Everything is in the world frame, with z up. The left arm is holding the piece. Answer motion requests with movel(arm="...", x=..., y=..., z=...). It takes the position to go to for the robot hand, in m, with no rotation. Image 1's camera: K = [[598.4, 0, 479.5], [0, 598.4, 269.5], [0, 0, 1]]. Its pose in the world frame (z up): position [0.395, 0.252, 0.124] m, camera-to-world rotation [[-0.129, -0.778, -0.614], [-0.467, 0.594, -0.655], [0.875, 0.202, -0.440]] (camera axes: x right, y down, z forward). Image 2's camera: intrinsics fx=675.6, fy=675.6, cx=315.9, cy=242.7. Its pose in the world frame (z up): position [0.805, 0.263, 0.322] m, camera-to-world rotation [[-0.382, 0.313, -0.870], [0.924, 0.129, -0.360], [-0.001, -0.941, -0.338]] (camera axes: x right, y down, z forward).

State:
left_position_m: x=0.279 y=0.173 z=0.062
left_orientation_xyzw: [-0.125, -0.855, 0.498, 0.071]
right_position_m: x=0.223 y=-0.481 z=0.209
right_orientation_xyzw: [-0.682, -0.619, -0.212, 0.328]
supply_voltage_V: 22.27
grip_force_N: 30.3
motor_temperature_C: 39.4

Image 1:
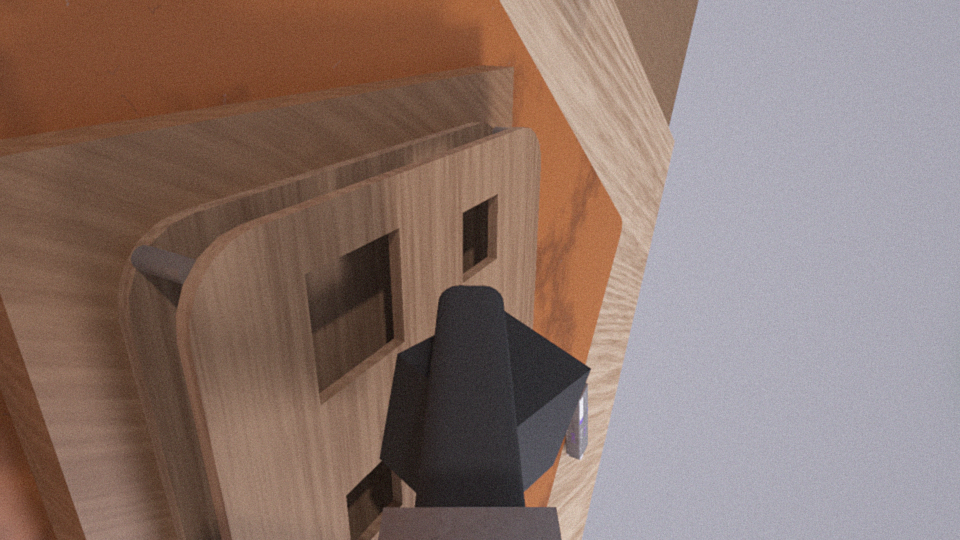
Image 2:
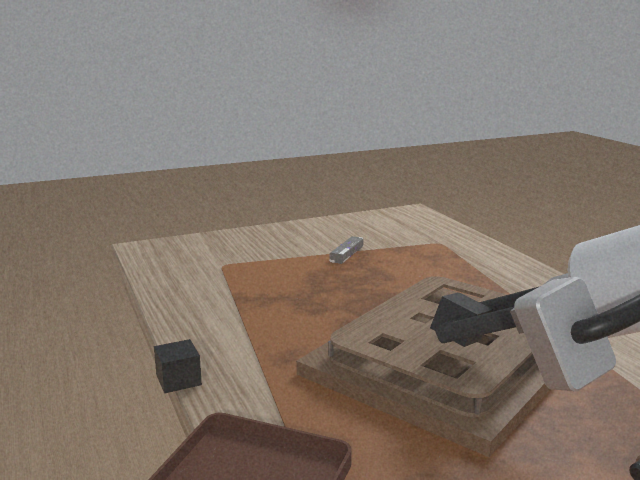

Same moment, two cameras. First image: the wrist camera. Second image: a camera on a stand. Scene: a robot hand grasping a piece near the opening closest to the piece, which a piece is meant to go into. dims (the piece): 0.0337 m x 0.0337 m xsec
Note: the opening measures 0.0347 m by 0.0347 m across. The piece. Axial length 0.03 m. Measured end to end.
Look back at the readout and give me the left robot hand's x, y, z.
x=0.279 y=0.173 z=0.062

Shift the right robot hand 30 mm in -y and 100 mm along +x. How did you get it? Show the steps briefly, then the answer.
Now at x=0.223 y=-0.481 z=0.209
Move by x=0.100 y=-0.030 z=0.000
x: 0.223 + 0.100 = 0.323
y: -0.481 - 0.030 = -0.511
z: 0.209 + 0.000 = 0.209
Answer: movel(arm="right", x=0.323, y=-0.511, z=0.209)
